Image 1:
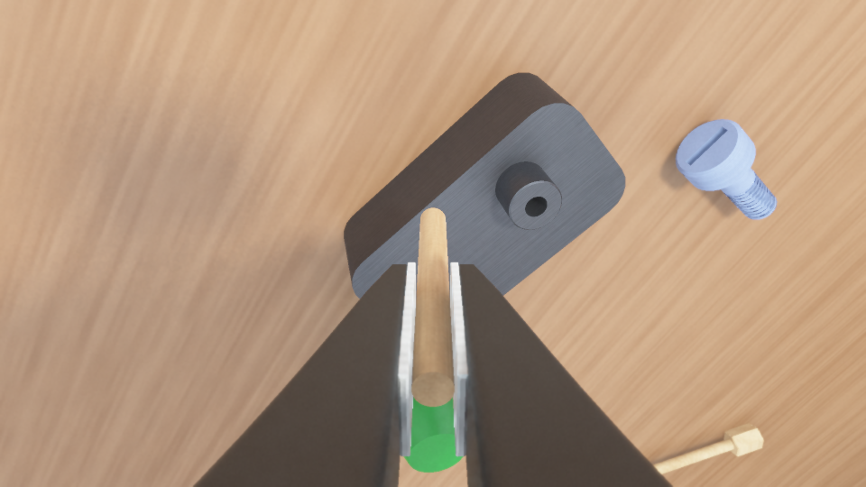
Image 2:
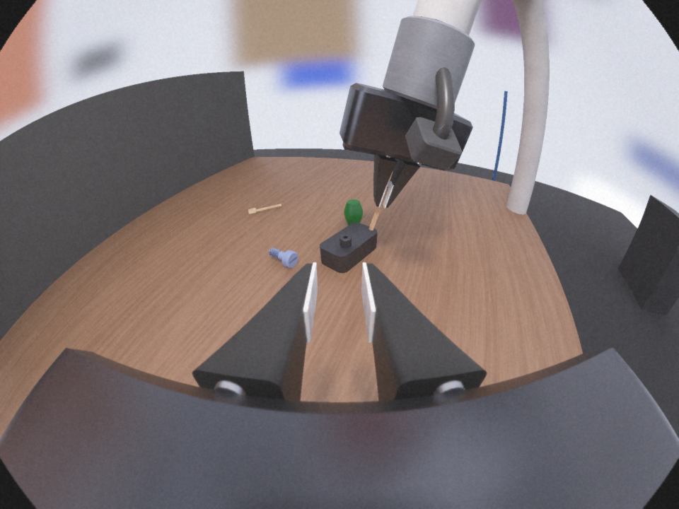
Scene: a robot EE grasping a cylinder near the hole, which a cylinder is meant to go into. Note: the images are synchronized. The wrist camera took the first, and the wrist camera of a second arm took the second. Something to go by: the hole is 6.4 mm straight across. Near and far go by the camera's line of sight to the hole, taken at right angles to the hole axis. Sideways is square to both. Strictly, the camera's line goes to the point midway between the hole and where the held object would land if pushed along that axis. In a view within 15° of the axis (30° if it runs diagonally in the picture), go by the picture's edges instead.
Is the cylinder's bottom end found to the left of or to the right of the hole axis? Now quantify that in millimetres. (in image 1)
Left, 23.9 mm

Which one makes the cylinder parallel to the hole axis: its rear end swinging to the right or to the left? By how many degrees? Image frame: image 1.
Right, 6 deg

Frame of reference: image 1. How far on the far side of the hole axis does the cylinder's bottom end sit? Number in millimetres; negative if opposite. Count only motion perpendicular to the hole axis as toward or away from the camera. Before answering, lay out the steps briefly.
Image 1: tip at [433, 219], hole at [536, 206]
Image 2: tip at [371, 229], hole at [345, 237]
Let g be the gap along the axis, d the offset away from image 1's camera, and s the offset to the right in image 1
s ≈ -23.9 mm
In image 1 it looks -11.7 mm out along the axis: 0.62 g + 0.78 d + 0.1 s = -11.7
In image 2 it looks 9.3 mm out along the axis: 0.85 g + 0.42 d - 0.33 s = 9.3
Solving: g = 12.4 mm, d = -21.8 mm
So: -21.8

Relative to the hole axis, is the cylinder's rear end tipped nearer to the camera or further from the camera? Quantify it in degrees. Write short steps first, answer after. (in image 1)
Tip at [433, 219]
50 mm back along its center line: [433, 342]
If it were straight, that would be at [500, 377]
The difference has a component of 54.8 px nearer to the camera
At about 4.36 px/mm, that's 54.8 / 4.36 = 12.6 mm
Its rear end leans asin(12.6 / 50) = 15° that way, so its tip points further from the camera
So: Nearer, 15 deg

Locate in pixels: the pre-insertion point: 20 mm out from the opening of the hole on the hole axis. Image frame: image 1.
[566, 248]

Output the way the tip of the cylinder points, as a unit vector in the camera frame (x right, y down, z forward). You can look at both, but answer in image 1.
[0.00, -0.42, 0.91]

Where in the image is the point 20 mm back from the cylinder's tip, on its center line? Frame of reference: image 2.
[375, 216]

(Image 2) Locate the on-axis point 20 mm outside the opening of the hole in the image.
[345, 223]

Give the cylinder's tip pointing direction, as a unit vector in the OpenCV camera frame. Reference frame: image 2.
[-0.20, 0.71, 0.68]

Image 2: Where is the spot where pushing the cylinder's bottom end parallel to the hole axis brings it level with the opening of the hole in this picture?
[370, 237]

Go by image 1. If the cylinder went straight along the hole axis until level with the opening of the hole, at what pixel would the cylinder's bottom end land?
[422, 193]

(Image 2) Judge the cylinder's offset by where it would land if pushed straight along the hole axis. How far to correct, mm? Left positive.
32.5 mm

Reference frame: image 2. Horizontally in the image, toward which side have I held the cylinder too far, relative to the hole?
The right.
